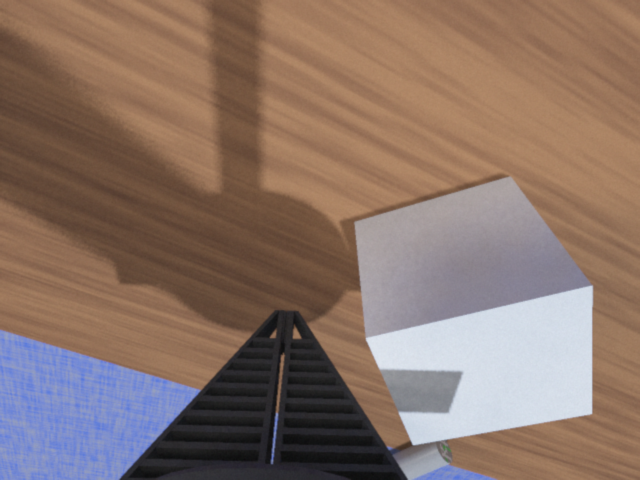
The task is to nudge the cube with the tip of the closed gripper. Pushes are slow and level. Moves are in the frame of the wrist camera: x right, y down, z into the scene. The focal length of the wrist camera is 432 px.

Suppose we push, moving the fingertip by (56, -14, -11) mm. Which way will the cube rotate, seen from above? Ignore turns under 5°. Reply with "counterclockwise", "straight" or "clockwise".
clockwise

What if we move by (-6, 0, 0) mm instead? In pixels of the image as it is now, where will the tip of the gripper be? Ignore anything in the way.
(269, 317)

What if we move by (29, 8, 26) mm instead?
(359, 325)
